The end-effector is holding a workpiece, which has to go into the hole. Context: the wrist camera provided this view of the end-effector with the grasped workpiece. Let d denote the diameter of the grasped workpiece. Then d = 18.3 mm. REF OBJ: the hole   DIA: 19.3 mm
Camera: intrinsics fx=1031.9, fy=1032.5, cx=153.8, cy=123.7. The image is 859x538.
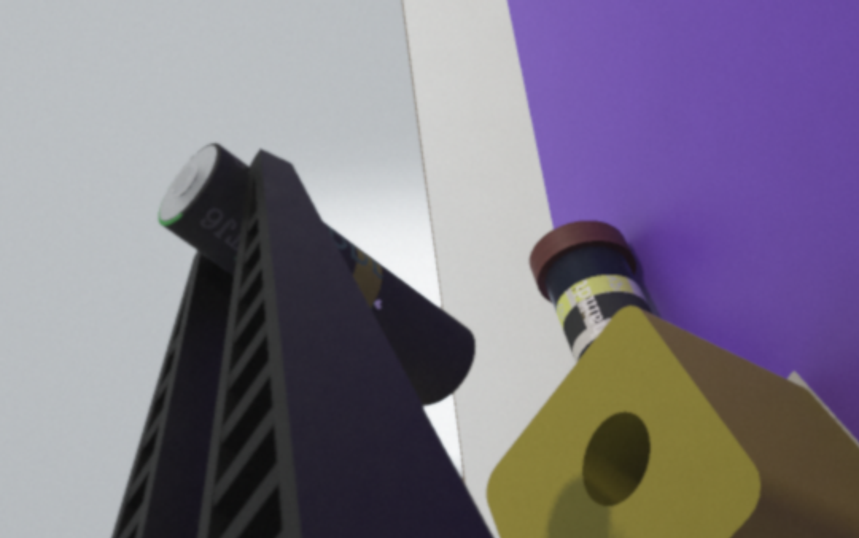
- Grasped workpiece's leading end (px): [441, 365]
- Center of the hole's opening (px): [615, 458]
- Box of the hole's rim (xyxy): [582, 411, 650, 506]
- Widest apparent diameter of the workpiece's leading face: 92 px
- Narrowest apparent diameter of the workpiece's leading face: 55 px
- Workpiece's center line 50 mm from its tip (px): [249, 227]
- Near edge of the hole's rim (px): [645, 472]
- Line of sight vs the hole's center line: 54°
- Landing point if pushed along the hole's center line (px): [608, 441]
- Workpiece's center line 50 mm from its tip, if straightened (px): [217, 263]
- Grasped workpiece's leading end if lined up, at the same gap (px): [445, 381]

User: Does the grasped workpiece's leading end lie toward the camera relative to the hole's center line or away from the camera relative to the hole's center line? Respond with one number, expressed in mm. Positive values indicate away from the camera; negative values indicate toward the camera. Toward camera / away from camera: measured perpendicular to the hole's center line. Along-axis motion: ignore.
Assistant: 3.8

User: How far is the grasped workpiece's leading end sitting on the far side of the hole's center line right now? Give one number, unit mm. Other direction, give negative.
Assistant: 3.8

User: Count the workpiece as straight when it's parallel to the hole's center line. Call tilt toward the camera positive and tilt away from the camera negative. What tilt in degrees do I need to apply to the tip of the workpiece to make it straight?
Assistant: +8°

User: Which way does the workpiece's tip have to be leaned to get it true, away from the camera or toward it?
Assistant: Toward

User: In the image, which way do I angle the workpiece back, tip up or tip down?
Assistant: Tip up

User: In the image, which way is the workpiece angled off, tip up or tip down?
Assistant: Tip down
